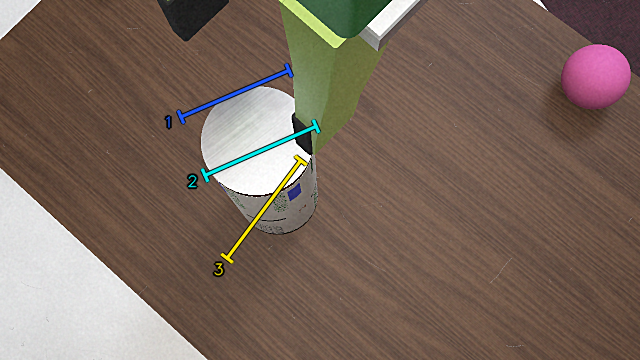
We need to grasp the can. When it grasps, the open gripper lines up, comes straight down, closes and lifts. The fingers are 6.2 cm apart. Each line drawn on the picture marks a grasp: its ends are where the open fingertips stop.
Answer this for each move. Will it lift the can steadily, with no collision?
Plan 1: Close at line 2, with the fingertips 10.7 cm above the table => Yes.
